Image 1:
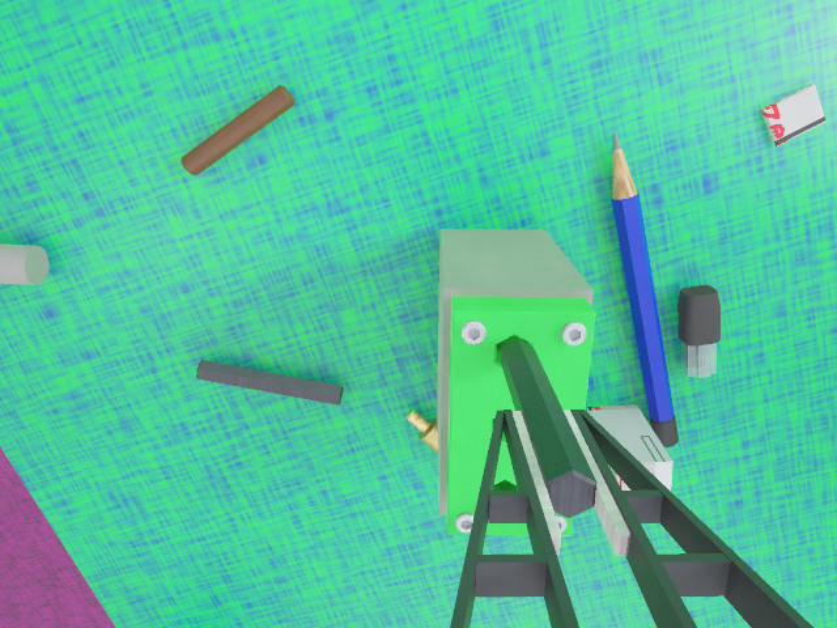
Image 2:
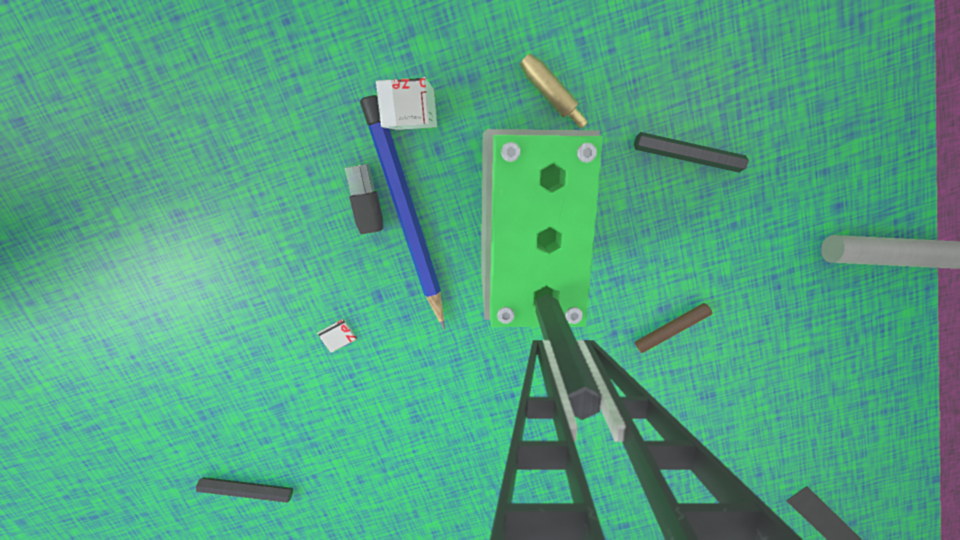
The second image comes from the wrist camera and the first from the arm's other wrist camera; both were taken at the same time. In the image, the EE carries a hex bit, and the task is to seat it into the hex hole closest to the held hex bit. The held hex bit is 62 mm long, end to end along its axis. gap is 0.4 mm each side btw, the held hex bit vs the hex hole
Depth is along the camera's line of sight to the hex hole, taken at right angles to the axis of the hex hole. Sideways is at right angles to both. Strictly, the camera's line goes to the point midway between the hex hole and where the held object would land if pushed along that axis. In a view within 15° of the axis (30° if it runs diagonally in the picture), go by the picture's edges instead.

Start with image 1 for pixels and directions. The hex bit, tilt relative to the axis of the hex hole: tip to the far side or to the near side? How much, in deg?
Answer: 1 degree to the far side

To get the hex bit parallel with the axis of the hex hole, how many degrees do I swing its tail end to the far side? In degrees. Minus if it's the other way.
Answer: 1

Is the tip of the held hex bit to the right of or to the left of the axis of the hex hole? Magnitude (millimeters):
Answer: 0.8 mm right

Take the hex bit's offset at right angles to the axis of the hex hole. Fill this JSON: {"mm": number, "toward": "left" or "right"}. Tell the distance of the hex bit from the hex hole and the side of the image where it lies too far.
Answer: {"mm": 0.8, "toward": "right"}

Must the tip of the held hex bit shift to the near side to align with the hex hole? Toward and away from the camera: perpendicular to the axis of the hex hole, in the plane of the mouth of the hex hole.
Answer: no

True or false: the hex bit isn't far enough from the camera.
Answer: True

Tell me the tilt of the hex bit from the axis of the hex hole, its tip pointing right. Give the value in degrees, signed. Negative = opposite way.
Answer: -1

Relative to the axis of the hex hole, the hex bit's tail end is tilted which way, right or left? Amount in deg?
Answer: 1 degree right
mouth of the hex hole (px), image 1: (513, 353)
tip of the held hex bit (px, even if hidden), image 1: (516, 354)
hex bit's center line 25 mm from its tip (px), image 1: (533, 397)
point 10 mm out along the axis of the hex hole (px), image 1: (518, 370)
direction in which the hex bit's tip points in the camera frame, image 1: [0.00, -0.31, 0.95]
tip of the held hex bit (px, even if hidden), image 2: (546, 305)
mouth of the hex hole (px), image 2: (546, 298)
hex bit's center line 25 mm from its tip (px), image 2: (557, 335)
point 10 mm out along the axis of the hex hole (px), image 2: (550, 308)
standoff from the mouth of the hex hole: 3.3 mm
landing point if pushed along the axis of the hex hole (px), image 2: (544, 301)
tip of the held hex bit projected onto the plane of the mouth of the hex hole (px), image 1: (515, 349)

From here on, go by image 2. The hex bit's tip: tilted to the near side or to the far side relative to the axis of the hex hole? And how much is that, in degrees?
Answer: 1 degree to the near side

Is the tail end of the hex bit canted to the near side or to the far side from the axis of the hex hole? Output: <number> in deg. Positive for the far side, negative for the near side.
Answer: 1
